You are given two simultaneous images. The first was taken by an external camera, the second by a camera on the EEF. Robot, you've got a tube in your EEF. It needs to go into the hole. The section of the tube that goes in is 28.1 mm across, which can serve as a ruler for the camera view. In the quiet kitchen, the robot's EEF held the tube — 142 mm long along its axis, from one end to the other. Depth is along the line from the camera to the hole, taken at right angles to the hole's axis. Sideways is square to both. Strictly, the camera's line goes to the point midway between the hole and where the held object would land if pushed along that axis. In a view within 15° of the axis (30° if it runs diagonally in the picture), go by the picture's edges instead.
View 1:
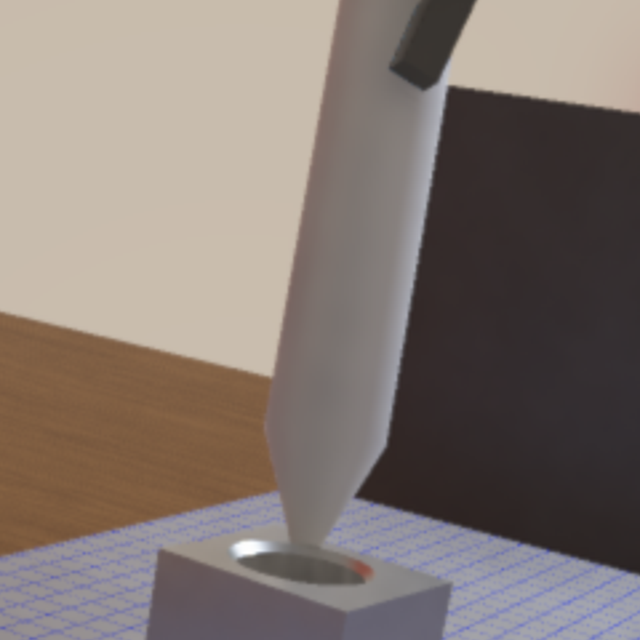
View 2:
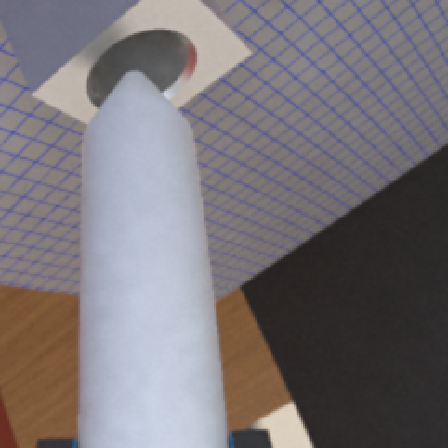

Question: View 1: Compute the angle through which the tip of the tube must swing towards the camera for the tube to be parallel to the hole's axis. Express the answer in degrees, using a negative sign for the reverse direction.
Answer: -20

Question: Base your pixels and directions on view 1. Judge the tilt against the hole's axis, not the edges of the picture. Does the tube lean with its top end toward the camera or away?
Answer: away

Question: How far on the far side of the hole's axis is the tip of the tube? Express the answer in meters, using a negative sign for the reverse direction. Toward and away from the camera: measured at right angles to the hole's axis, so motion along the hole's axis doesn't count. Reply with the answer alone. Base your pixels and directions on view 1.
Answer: 0.0040

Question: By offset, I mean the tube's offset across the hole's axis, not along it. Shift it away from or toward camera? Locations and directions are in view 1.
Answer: Toward

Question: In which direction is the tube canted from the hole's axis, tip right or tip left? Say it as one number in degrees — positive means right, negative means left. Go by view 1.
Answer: 0

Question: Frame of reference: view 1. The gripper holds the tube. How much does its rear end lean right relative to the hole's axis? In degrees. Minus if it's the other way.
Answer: 0
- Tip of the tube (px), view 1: (305, 545)
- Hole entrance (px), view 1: (301, 562)
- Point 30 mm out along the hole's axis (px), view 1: (323, 432)
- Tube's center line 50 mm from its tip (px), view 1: (342, 331)
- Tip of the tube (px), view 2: (134, 80)
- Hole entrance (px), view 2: (142, 73)
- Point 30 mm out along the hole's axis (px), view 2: (184, 151)
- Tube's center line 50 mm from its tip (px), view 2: (142, 217)
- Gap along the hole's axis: 0.0032 m
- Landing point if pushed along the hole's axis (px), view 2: (130, 73)
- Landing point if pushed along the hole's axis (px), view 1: (303, 558)

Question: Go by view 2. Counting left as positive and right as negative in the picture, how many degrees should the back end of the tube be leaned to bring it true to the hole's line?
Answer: -15°

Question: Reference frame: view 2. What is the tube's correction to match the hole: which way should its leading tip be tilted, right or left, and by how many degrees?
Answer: Left, 15 degrees
